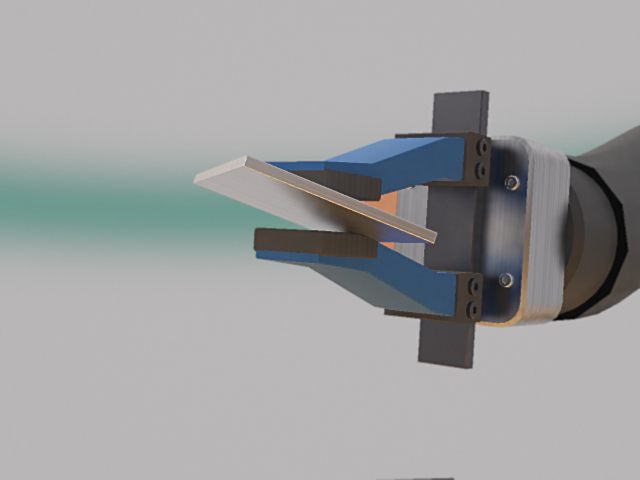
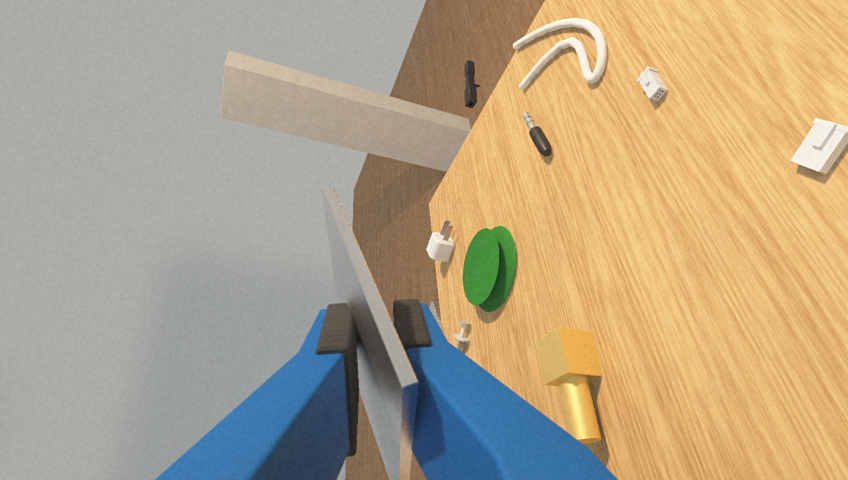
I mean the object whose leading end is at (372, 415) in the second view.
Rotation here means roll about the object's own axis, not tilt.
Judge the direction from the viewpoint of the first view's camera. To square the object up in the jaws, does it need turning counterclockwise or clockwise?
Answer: counterclockwise

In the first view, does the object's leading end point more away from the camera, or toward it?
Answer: toward

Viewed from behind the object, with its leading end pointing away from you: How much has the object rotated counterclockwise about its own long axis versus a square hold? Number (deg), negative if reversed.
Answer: 17

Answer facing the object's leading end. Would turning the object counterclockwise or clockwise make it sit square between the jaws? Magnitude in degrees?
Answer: 17 deg counterclockwise
